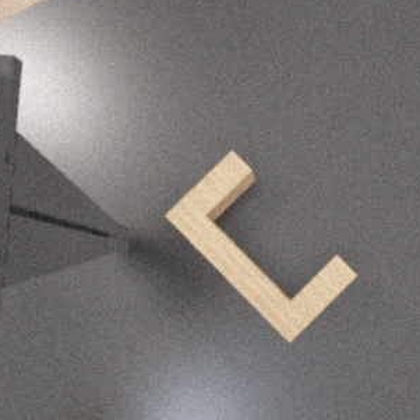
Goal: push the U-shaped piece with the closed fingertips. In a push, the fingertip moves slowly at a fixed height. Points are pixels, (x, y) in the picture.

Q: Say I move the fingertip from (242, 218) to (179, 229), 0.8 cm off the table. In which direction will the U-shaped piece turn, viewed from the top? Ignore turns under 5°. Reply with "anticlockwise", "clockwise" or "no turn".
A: anticlockwise
